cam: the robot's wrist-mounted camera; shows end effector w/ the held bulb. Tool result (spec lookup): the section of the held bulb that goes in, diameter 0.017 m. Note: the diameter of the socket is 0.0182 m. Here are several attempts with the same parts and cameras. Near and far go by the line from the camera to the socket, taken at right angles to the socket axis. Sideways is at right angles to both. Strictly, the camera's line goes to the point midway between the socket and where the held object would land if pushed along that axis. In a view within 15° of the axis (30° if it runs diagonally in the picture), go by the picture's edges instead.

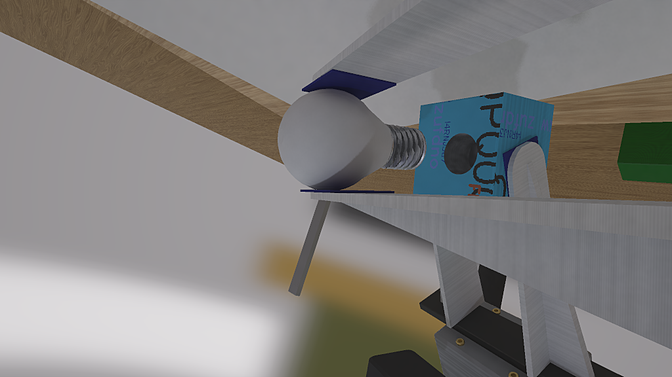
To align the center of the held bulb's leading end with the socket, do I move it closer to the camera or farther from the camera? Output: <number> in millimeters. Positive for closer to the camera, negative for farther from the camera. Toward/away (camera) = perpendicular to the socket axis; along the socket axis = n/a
0
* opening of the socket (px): x=459, y=153
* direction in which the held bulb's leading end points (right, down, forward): [0.87, 0.01, 0.49]

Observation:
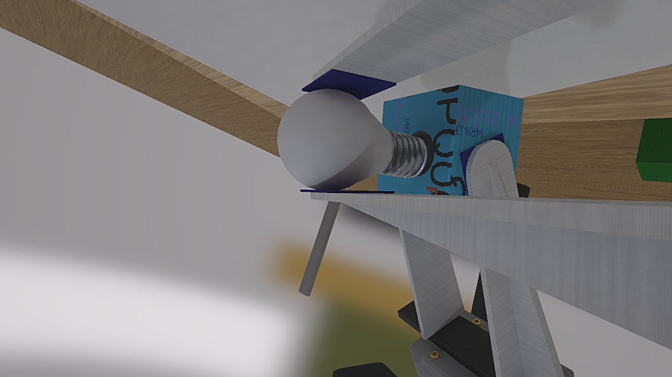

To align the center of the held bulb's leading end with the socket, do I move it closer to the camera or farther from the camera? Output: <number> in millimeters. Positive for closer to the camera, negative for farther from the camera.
-1
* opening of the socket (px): x=418, y=153
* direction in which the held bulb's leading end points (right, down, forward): [0.88, 0.11, 0.46]

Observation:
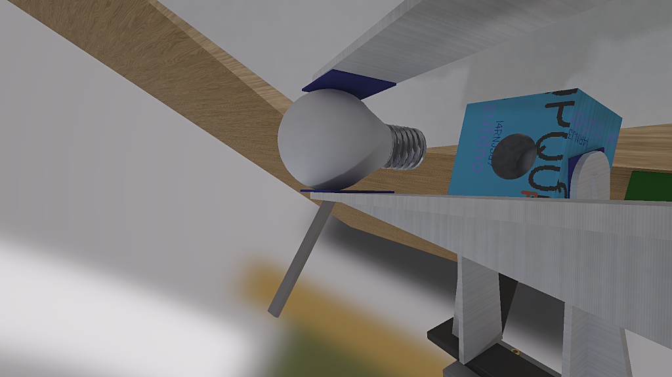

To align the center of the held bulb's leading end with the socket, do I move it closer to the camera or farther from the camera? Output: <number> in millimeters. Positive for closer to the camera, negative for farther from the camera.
21
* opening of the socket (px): x=512, y=156
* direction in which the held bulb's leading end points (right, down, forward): [0.87, 0.01, 0.49]

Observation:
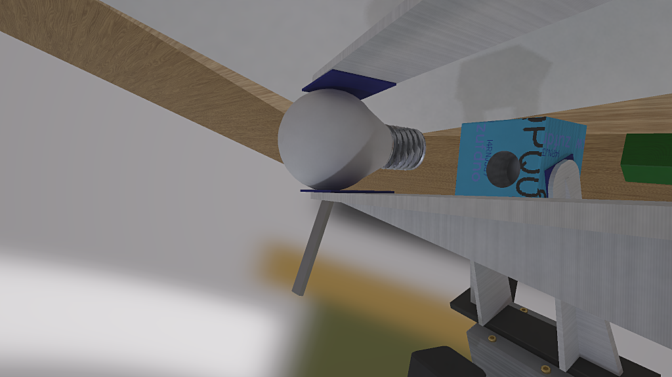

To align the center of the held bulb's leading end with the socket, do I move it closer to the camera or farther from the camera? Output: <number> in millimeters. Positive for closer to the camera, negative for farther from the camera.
0
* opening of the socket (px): x=502, y=169
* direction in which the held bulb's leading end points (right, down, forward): [0.87, 0.02, 0.50]

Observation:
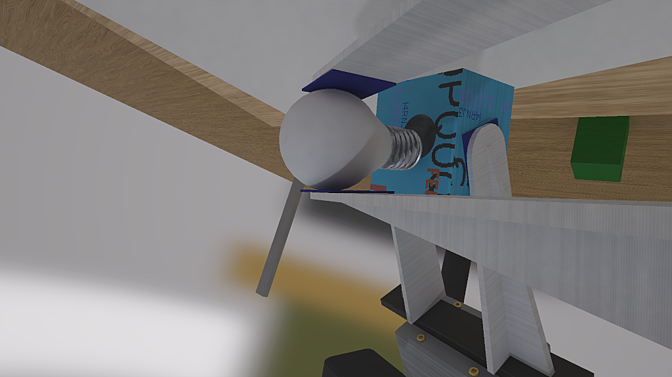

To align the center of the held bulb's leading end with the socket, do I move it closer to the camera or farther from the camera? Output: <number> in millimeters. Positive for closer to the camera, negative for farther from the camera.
1
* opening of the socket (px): x=418, y=136
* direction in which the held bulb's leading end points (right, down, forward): [0.82, 0.01, 0.57]

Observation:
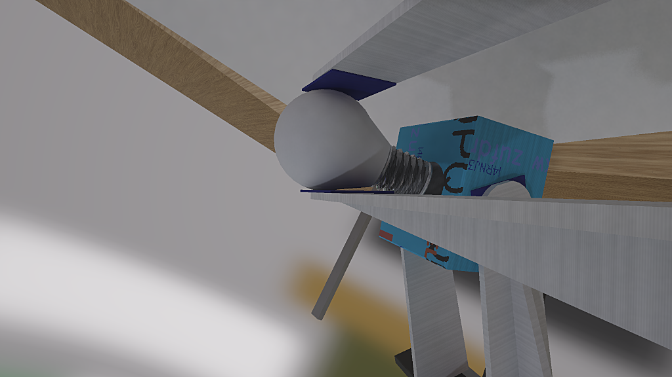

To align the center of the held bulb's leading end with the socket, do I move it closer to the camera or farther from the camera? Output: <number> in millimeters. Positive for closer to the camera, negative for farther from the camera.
0
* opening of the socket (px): x=427, y=185
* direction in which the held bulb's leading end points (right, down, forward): [0.91, 0.38, 0.15]

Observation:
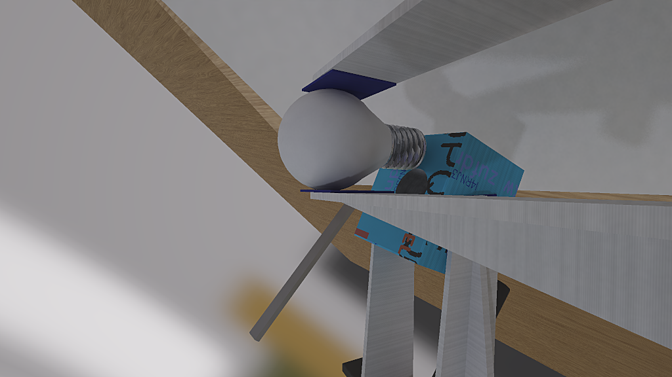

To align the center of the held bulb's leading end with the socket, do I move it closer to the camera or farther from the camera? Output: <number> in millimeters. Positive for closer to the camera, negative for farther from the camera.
6
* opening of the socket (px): x=410, y=189
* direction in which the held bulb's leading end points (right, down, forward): [0.87, 0.01, 0.49]

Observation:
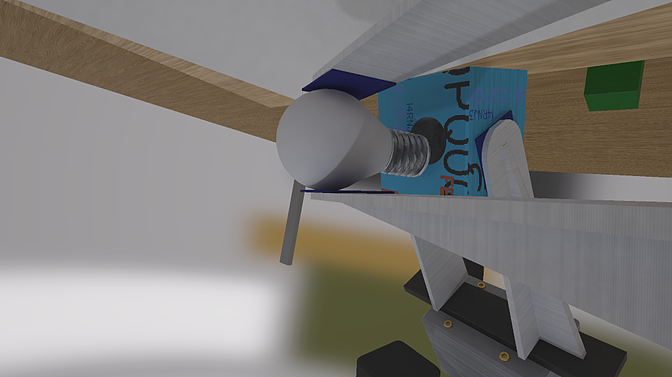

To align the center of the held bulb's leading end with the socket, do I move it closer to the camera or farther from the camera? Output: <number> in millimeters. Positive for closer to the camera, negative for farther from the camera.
3
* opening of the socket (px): x=426, y=141
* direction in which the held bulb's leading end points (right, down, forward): [0.91, 0.10, 0.39]
